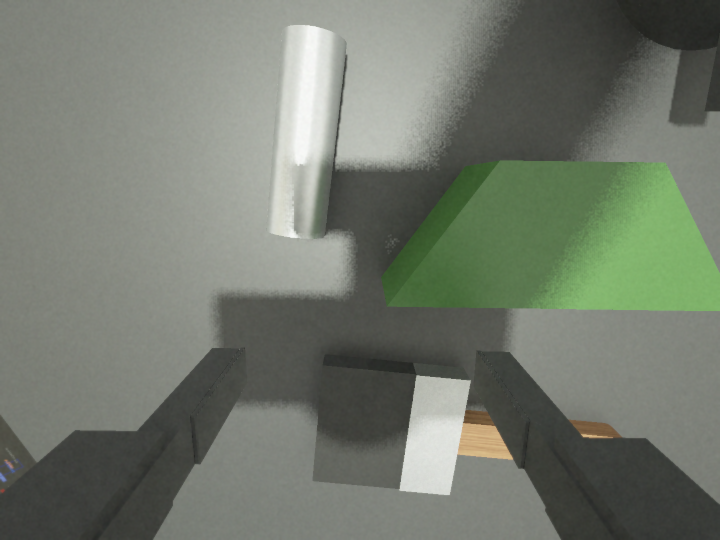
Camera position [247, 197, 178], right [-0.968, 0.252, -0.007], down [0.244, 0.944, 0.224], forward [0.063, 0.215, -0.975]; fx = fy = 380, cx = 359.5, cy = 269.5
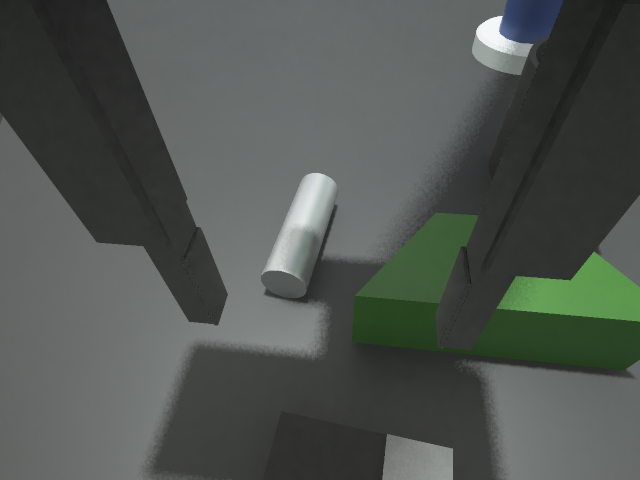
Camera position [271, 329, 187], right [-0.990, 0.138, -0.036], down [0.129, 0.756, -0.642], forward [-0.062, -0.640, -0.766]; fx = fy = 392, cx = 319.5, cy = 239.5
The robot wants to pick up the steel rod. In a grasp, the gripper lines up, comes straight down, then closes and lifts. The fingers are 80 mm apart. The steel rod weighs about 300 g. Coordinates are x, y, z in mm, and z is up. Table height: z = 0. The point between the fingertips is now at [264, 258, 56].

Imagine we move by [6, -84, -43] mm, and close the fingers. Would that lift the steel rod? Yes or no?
Yes
